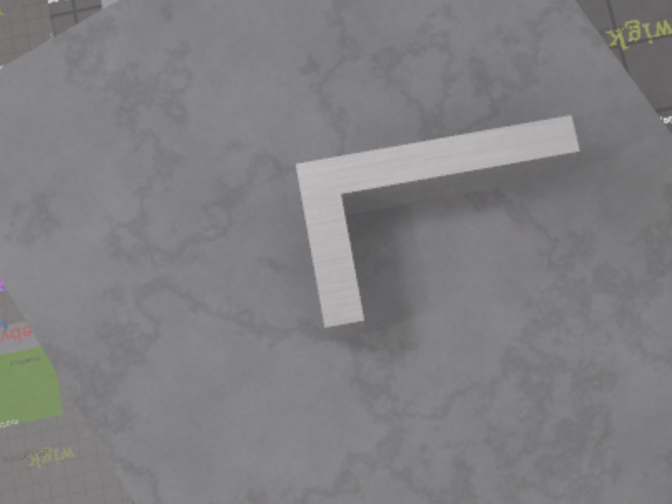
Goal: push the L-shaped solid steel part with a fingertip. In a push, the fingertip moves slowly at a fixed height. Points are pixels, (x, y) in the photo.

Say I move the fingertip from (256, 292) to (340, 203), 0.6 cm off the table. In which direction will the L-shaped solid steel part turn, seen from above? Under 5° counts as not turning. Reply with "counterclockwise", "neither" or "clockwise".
clockwise
